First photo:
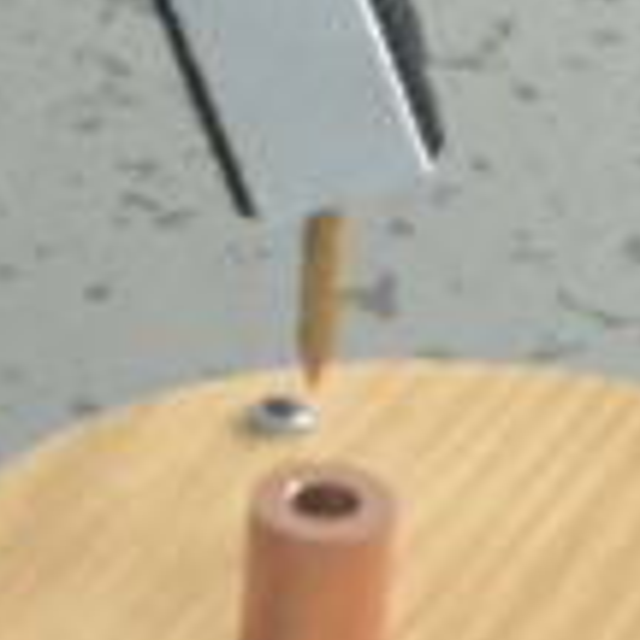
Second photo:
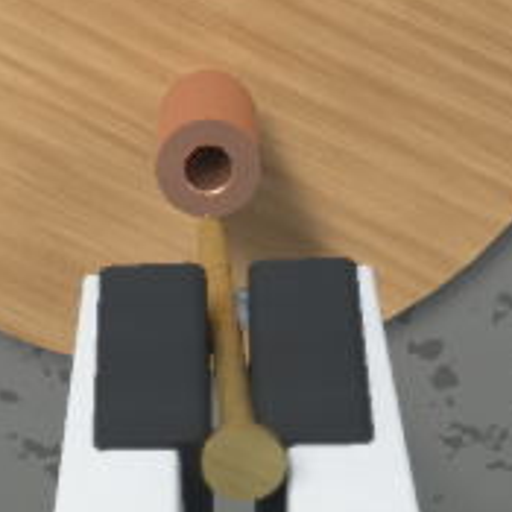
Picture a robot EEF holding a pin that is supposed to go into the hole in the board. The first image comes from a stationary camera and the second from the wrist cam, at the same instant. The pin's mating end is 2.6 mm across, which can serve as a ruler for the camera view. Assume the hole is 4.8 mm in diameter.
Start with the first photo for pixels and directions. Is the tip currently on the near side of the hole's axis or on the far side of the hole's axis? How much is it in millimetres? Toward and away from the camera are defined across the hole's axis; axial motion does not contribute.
near side, 0.1 mm
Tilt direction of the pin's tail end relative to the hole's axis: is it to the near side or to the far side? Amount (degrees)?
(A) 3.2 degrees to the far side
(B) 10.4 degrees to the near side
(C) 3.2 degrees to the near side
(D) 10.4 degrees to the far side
C
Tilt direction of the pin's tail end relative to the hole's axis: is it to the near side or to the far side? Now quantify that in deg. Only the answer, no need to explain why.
near side, 3.2 degrees
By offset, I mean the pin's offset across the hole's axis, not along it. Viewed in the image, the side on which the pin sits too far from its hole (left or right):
Left
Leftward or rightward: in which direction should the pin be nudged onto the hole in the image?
Rightward
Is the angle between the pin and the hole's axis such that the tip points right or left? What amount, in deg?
right, 0.9 degrees
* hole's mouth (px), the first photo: (323,499)
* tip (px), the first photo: (312,389)
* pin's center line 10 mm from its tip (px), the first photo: (320,266)
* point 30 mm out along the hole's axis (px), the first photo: (356,118)
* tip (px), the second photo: (208,215)
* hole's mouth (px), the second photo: (208,169)
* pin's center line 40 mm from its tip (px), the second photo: (239,429)
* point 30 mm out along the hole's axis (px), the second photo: (208,294)
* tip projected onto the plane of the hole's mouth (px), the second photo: (207,182)
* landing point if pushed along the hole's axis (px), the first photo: (303,498)
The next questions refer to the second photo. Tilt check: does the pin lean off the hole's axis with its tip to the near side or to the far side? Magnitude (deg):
near side, 1.2 degrees
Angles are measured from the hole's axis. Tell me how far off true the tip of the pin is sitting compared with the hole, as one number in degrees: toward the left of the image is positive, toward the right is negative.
3.1°
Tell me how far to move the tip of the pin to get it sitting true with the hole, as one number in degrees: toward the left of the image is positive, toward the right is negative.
-3.1°
